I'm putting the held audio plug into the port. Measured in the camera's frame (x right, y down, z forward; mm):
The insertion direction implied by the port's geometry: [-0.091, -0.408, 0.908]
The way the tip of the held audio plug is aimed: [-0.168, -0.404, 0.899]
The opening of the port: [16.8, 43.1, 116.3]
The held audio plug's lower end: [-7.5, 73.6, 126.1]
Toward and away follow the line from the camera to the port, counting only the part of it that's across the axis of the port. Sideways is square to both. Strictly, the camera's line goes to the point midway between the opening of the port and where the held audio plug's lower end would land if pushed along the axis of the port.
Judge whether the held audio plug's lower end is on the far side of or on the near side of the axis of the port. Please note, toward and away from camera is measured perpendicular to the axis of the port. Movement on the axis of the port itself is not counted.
far side
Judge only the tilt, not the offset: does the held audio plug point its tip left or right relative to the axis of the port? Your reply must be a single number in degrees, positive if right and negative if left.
-4
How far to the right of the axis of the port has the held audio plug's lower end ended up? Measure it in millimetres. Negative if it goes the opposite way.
-28.2
